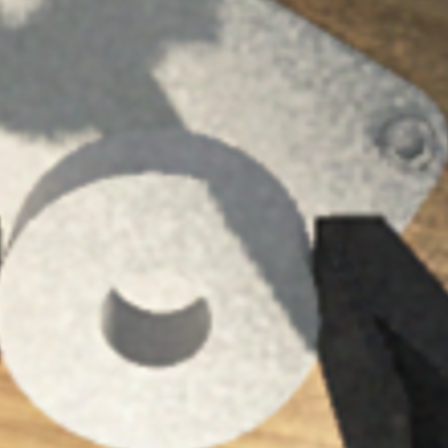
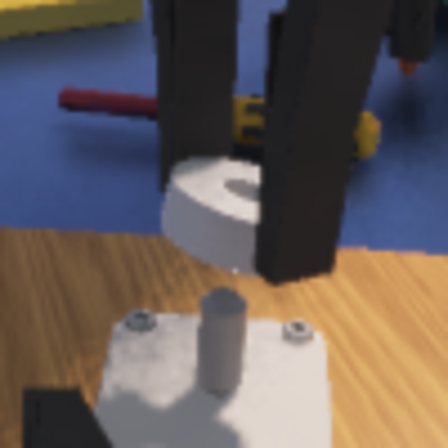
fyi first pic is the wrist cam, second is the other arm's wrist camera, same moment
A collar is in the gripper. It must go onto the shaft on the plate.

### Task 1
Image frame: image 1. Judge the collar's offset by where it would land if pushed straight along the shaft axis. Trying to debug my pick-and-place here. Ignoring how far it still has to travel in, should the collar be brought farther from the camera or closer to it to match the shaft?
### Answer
Closer
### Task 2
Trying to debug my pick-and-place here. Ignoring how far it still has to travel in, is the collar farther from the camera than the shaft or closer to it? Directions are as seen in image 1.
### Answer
Farther
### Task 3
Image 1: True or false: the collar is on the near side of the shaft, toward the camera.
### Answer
False
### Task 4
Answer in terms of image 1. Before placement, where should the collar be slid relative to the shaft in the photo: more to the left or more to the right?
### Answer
It should be slid more to the right.
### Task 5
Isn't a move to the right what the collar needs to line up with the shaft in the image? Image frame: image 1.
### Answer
Yes
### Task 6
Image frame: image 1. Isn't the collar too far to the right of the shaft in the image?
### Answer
No
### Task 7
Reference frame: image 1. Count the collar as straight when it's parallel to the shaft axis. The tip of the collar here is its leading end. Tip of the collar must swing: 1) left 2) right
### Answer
1
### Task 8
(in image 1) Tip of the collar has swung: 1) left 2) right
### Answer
2
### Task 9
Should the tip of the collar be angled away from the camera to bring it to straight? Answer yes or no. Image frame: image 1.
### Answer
yes
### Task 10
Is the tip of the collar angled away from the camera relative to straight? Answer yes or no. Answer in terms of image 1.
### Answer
no
